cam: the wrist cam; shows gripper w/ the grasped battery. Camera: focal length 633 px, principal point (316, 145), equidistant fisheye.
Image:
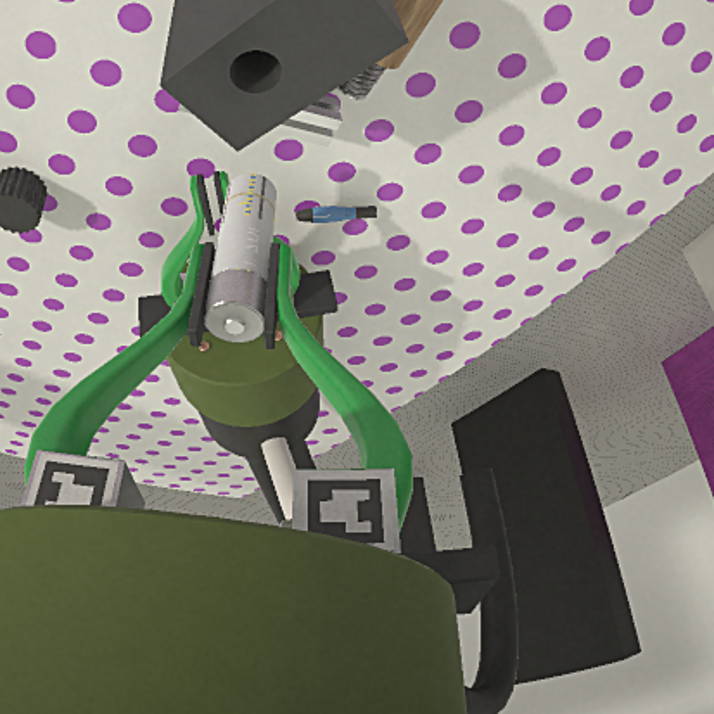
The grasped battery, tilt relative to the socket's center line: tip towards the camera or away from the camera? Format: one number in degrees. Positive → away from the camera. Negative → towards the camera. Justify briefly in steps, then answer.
If it were straight, the grasped battery would be seen about 46° from end-on
It's seen about 37° from end-on
Its rear end leans 46 - 37 = 9° towards the camera, so its tip points away from the camera
Answer: 9
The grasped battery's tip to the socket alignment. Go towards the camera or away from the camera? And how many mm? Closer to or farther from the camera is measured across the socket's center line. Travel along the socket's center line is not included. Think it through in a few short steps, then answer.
Tip at (251, 192), socket at (255, 72)
Gap along the axis ≈ 27.9 mm
Pushed straight in, it lands at (250, 129)
Its miss has a component of 57.0 px away from the camera
Scale that way ≈ 2.55 px/mm
Offset = 57.0 / 2.55 = 22.4 mm
Answer: 22.4 mm towards
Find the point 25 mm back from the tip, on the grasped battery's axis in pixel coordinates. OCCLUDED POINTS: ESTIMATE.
(244, 250)
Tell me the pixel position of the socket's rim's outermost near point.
(255, 50)
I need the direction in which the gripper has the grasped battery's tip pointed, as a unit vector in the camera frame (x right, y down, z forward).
[0.00, -0.54, 0.84]
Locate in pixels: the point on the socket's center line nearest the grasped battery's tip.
(258, 133)
